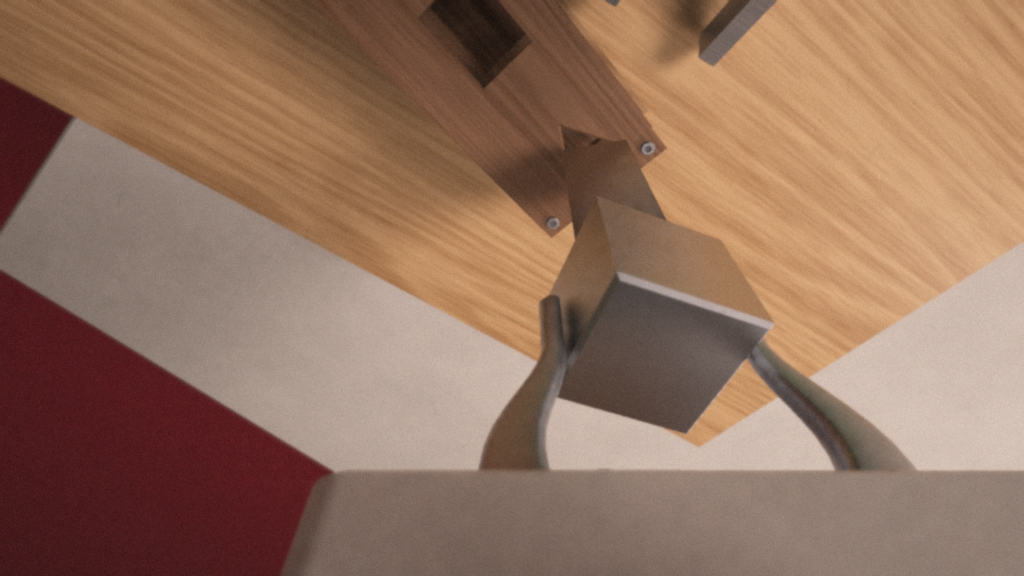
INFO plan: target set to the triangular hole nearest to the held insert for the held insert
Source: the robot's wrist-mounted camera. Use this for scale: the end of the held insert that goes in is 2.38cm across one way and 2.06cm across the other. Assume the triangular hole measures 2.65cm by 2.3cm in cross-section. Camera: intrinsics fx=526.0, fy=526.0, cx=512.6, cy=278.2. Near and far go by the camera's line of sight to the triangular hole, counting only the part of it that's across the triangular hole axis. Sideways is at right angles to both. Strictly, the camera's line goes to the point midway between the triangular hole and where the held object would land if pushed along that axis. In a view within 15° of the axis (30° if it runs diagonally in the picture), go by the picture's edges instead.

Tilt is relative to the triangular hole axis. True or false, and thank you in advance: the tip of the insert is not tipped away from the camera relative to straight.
False
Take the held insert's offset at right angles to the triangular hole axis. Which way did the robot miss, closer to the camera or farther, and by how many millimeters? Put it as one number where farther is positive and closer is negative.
-0.7 mm
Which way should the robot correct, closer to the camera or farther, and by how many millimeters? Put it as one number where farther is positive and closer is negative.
+0.7 mm
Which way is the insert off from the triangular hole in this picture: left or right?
right
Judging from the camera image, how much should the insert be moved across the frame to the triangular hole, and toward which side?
2.6 mm toward the left
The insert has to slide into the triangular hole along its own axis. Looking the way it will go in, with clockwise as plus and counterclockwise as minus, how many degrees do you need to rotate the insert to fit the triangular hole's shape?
+28°
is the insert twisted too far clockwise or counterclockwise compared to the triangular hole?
counterclockwise
